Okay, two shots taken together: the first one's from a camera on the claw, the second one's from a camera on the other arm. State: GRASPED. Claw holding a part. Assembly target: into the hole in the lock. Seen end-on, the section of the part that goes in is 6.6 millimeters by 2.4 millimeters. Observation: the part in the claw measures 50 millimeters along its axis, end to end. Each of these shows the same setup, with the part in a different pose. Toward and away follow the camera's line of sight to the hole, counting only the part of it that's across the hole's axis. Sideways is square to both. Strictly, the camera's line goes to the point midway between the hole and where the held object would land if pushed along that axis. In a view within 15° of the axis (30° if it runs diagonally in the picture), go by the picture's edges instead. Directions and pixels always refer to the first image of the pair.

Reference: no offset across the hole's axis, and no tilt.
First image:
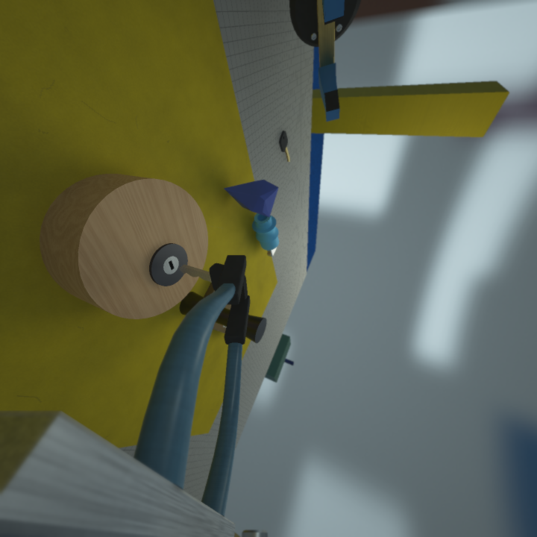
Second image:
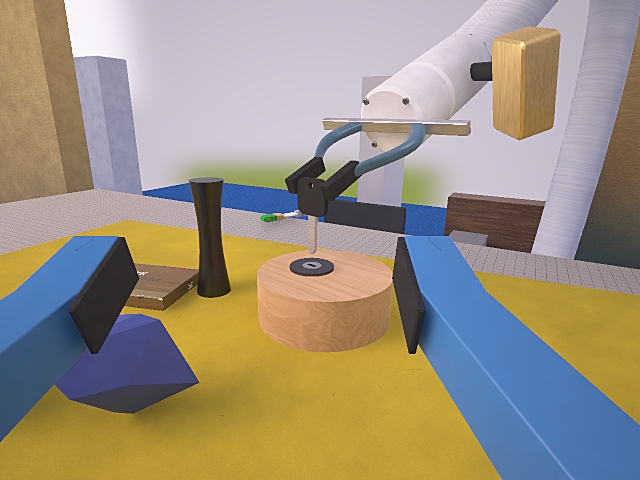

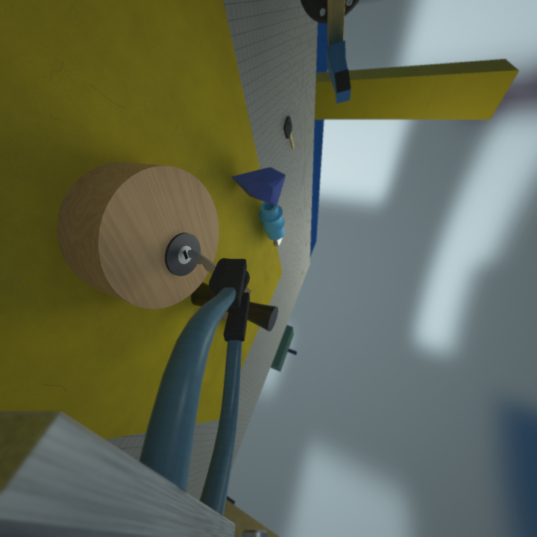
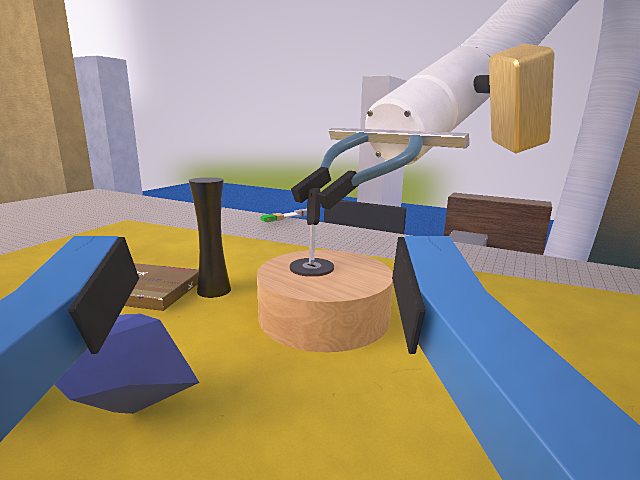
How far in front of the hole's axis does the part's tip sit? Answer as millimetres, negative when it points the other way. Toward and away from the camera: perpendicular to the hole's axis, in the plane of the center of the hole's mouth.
-1
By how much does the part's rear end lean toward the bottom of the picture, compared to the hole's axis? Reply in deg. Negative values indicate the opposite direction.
17
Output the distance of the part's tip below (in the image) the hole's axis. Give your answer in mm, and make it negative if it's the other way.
-3
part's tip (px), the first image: [189, 251]
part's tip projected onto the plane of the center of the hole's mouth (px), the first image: [187, 251]

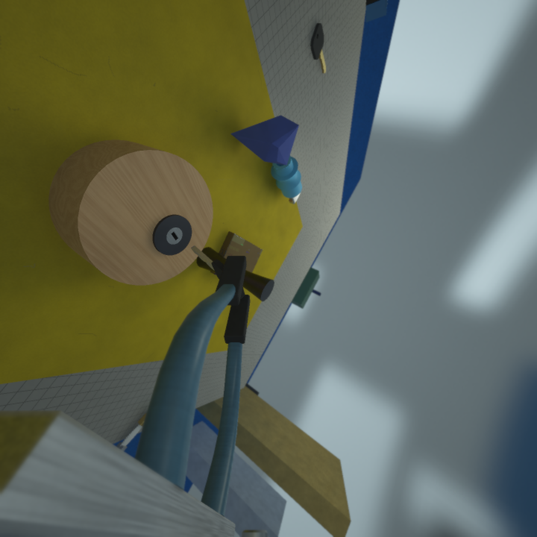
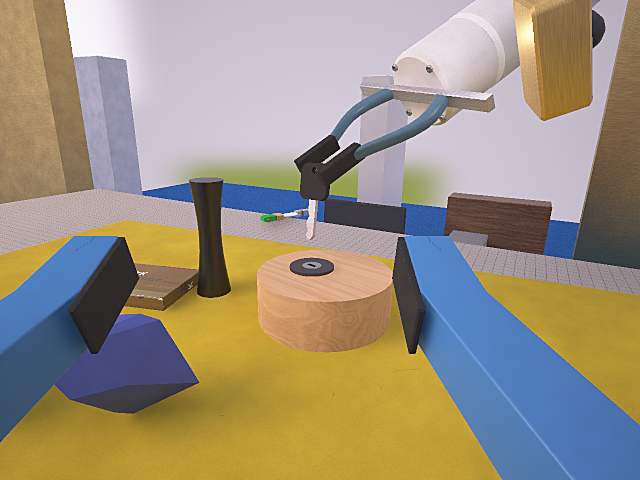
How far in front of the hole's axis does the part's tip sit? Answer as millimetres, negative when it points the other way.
-2
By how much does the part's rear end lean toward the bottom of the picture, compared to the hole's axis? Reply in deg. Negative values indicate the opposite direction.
11
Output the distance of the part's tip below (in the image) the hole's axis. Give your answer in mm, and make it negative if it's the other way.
1
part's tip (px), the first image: [192, 247]
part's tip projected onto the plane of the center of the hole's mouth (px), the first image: [175, 238]

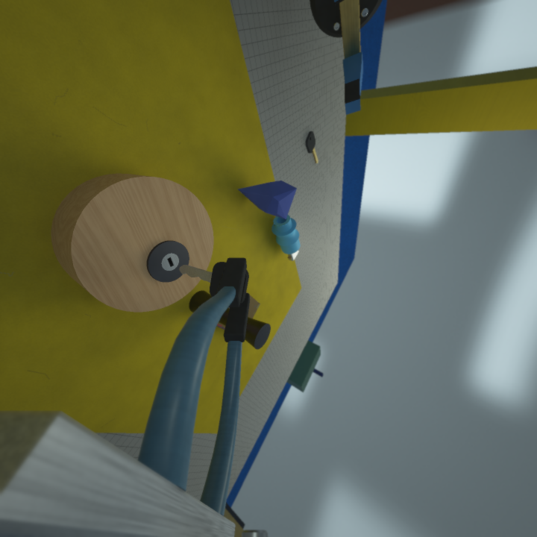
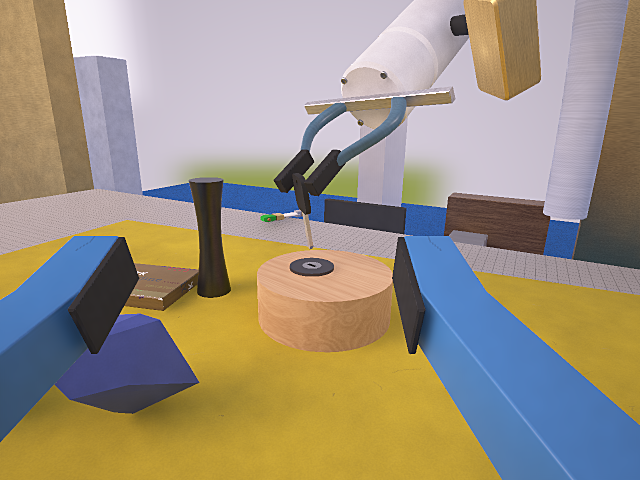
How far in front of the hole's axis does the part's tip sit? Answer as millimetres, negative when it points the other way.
-1
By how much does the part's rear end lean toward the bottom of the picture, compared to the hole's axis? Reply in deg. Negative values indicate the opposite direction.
-6
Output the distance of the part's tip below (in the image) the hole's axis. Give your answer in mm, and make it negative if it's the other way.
1
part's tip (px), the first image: [180, 268]
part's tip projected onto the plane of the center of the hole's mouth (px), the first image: [170, 263]
